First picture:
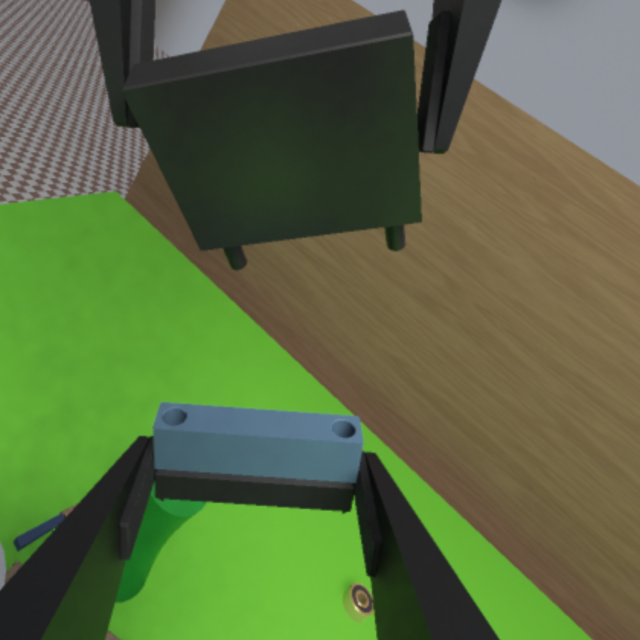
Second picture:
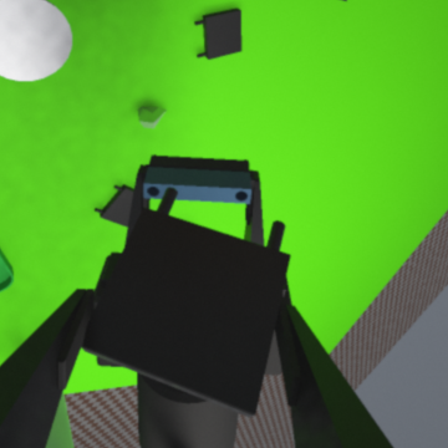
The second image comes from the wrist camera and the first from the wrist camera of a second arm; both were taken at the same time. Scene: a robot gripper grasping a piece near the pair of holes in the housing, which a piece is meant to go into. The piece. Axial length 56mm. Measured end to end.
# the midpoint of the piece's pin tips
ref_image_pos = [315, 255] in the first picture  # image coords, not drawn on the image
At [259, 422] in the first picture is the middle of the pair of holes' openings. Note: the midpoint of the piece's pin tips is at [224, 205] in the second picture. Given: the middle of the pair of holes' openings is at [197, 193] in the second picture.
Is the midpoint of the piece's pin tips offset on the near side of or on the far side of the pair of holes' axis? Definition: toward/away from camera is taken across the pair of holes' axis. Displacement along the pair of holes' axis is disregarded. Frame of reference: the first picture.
Far side
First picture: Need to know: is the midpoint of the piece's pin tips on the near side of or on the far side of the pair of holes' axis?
Far side
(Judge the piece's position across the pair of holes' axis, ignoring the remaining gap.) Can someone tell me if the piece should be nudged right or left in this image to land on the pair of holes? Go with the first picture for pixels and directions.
It should be nudged left.
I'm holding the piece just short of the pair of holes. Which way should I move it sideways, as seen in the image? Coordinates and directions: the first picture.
Left.
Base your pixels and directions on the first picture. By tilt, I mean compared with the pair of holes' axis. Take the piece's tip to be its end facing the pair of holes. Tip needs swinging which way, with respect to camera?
Toward the camera.
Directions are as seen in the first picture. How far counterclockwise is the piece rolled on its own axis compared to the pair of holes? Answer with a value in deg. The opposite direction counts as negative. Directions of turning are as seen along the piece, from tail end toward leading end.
-2
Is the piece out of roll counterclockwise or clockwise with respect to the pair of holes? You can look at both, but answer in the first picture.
Clockwise
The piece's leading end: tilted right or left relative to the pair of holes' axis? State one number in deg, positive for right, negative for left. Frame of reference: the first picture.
15
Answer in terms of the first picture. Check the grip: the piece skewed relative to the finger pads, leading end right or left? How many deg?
Right, 15°
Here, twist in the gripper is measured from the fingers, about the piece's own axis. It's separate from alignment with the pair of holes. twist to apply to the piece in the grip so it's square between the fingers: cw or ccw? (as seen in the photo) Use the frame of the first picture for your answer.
cw
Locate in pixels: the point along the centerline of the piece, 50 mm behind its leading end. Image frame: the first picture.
[268, 77]
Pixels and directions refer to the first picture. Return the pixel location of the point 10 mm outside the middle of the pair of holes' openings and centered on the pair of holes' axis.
[261, 387]
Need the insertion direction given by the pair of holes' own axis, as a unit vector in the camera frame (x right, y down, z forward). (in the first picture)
[-0.07, 0.92, 0.39]
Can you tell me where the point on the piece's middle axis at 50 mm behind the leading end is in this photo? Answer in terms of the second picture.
[171, 359]
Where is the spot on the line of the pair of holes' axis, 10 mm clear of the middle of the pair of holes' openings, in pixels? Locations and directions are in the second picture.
[195, 209]
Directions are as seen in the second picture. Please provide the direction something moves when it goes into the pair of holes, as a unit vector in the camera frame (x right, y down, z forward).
[0.02, -0.49, 0.87]
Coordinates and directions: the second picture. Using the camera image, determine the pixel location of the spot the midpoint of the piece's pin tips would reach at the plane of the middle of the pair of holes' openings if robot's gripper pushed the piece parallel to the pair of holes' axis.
[224, 153]
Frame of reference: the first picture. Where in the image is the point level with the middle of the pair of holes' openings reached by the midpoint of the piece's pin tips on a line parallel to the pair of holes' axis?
[303, 362]
